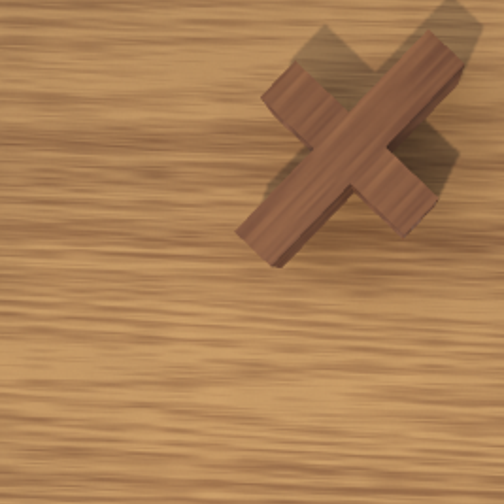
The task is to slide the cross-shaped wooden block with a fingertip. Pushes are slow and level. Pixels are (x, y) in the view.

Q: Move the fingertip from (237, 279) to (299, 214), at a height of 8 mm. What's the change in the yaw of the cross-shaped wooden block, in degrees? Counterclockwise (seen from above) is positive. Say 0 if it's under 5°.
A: 0
